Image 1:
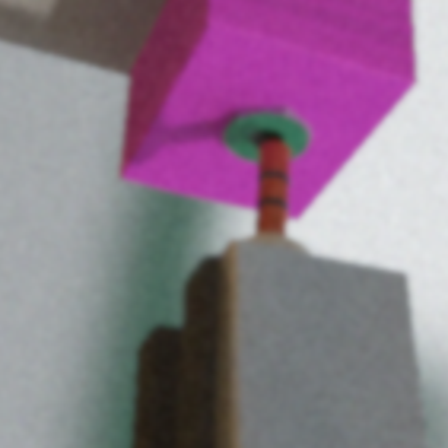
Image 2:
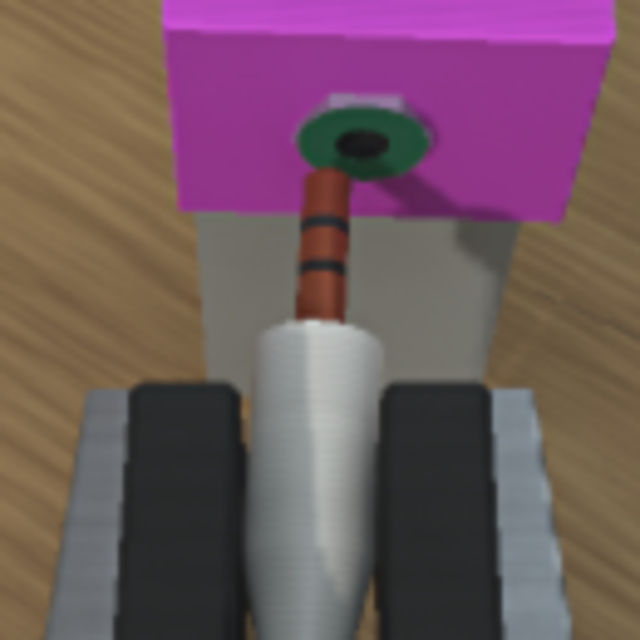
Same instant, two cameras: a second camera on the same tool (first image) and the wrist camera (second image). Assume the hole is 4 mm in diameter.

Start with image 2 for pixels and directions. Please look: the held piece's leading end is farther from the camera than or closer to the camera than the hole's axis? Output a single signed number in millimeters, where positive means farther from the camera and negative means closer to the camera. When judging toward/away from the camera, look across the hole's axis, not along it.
0.0
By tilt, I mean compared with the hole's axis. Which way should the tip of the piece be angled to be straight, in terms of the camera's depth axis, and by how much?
Away from the camera, 2°
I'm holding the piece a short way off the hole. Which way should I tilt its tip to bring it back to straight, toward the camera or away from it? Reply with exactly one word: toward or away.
away
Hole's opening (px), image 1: (266, 139)
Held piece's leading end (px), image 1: (275, 148)
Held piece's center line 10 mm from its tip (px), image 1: (271, 224)
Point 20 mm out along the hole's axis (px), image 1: (263, 297)
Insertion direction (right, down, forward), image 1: [0.01, -0.86, 0.51]
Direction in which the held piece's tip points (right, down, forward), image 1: [0.03, -0.84, 0.54]
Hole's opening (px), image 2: (362, 144)
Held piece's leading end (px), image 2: (327, 175)
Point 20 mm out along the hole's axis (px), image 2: (360, 389)
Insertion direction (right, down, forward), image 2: [0.01, -0.88, 0.47]
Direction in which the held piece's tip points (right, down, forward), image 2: [0.04, -0.90, 0.43]
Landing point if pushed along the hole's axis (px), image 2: (328, 143)
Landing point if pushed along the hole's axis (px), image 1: (275, 126)
